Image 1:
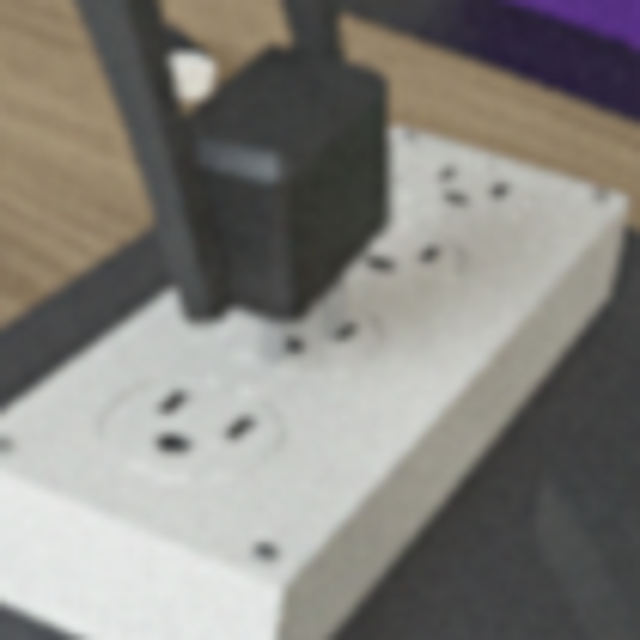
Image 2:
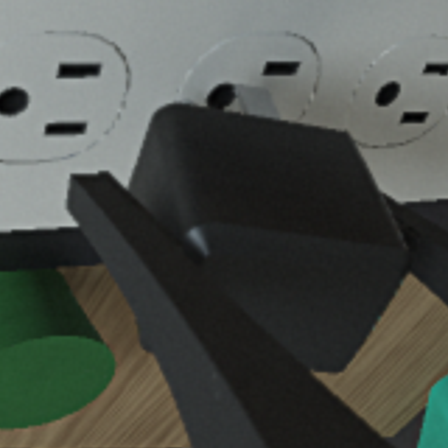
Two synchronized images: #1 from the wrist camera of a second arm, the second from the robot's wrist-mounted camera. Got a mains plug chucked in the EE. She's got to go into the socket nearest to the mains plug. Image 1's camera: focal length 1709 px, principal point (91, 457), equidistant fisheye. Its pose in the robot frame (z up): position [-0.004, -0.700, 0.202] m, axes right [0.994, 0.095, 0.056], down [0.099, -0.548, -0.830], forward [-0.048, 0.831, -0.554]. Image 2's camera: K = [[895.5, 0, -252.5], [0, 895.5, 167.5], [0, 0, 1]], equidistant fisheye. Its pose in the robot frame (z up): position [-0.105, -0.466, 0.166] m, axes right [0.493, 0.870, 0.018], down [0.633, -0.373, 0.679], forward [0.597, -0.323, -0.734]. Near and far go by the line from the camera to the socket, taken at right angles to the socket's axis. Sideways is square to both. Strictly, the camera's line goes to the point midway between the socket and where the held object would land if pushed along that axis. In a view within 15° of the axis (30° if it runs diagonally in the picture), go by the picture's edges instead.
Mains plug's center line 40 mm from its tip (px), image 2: (268, 272)
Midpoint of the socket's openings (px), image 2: (248, 96)
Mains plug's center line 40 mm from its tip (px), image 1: (277, 144)

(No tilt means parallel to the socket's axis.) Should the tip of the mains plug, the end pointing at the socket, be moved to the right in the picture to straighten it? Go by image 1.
No

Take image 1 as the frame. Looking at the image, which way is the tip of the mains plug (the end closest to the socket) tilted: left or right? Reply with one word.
right
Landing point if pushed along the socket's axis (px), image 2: (207, 103)
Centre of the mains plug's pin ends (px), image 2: (213, 113)

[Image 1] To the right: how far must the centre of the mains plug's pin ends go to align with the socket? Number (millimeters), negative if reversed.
1.8

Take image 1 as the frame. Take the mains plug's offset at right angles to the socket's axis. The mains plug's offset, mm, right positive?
-1.8 mm
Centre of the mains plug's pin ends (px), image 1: (291, 338)
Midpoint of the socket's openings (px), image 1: (302, 331)

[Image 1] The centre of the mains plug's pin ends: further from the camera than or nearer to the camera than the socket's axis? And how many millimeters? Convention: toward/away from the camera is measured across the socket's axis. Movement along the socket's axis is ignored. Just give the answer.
Nearer, 8.3 mm
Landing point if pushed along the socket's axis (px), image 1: (289, 352)
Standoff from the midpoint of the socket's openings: 2.8 mm
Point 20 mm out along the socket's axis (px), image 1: (315, 232)
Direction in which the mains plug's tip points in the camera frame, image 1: [0.13, 0.74, 0.66]

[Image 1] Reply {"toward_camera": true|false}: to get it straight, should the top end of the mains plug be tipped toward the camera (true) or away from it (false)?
{"toward_camera": false}

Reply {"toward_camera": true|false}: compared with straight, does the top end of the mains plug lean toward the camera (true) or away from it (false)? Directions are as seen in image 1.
{"toward_camera": true}

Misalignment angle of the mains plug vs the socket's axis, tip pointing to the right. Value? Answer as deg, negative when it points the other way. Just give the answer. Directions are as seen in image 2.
6
